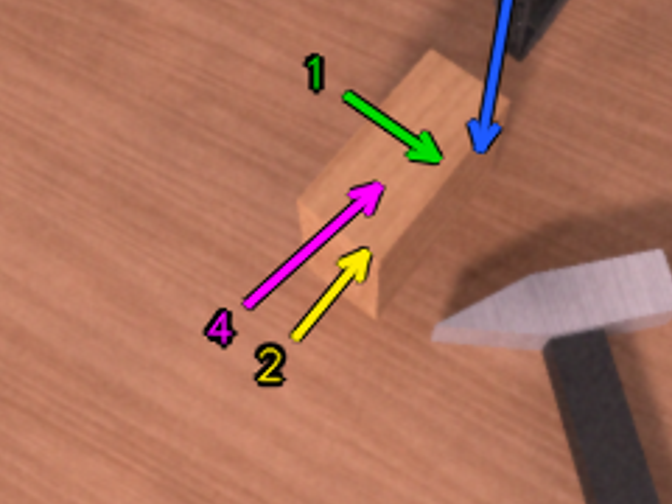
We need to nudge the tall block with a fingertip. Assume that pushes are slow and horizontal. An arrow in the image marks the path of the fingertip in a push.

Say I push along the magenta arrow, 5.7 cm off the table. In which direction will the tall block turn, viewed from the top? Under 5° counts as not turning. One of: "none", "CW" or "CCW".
none
